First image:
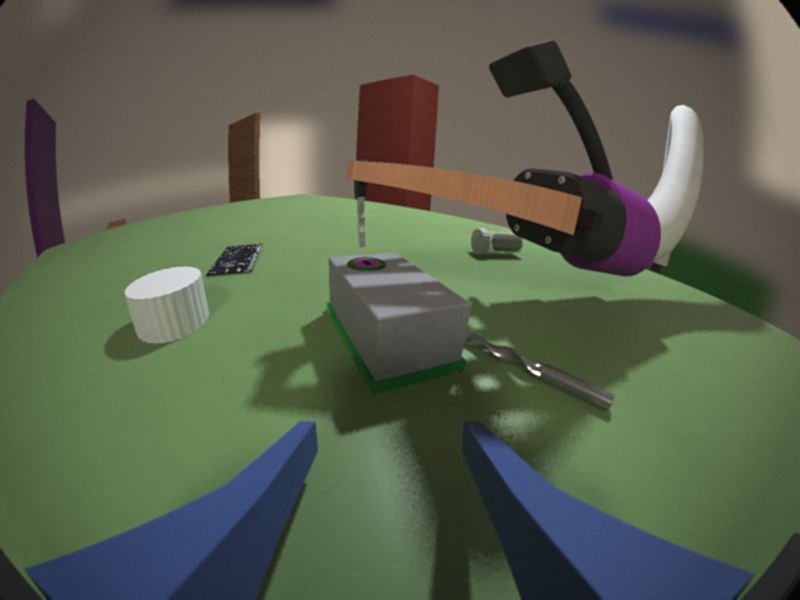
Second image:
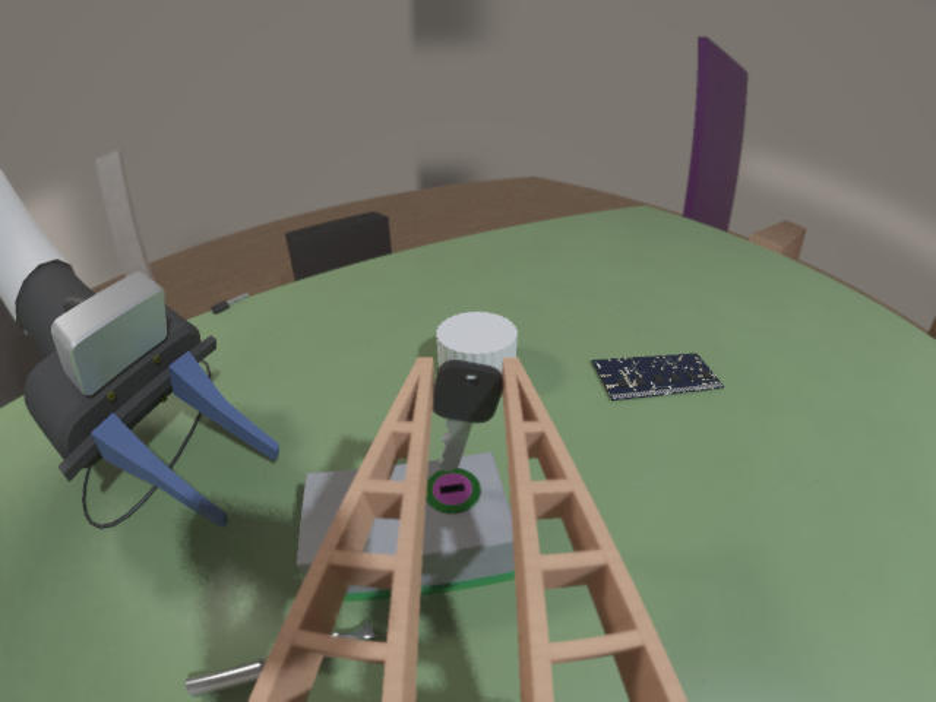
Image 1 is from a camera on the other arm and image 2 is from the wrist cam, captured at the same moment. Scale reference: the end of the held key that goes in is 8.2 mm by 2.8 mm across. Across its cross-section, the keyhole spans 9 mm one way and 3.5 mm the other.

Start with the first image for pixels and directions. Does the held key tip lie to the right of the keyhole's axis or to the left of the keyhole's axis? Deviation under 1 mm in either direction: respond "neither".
left
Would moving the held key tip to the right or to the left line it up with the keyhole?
right
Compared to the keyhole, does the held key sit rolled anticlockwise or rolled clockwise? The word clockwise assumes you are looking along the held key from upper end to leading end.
clockwise
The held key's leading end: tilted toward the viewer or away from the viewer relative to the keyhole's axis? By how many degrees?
toward, 13.1°
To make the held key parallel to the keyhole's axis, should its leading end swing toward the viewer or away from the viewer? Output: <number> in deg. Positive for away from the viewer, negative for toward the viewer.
13.1
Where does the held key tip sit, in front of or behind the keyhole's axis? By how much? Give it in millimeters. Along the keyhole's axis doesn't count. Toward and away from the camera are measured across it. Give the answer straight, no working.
in front, 2.5 mm
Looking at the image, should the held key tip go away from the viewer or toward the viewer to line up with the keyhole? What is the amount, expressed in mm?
away, 2.5 mm
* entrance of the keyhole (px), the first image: (366, 262)
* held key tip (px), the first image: (362, 247)
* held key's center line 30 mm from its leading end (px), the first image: (360, 188)
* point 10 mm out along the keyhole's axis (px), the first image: (367, 244)
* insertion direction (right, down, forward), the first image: [-0.05, 0.90, 0.43]
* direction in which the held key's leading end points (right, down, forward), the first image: [0.04, 0.97, 0.22]
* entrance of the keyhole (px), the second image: (452, 488)
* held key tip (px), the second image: (445, 467)
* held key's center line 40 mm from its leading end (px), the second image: (470, 378)
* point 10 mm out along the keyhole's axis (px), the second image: (451, 472)
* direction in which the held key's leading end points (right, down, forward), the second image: [-0.22, 0.83, 0.52]
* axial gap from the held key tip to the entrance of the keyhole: 9.0 mm
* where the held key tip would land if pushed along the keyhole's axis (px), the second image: (446, 482)
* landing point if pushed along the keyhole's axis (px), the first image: (362, 264)
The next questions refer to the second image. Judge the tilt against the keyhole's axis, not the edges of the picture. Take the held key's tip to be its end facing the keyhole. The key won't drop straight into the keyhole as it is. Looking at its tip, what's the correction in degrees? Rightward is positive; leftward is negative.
+13.7°
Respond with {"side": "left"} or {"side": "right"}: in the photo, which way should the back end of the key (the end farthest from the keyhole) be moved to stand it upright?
{"side": "left"}
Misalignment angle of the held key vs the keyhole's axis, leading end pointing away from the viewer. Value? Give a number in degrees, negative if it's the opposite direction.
-0.7
